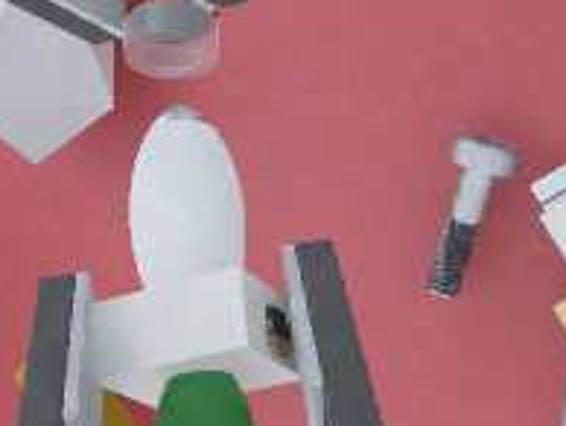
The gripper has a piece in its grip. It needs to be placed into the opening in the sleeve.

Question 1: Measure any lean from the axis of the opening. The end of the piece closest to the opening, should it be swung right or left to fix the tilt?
It should be swung right.
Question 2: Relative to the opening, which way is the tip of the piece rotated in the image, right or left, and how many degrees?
Left, 4.3 degrees
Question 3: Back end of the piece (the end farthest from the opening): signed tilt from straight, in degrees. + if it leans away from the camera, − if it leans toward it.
-4.4°
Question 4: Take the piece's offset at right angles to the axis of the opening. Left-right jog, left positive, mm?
2 mm
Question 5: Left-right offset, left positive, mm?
-2 mm
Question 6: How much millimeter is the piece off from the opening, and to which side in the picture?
2 mm to the right
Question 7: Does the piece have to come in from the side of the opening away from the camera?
Yes
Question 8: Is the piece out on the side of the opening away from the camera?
Yes
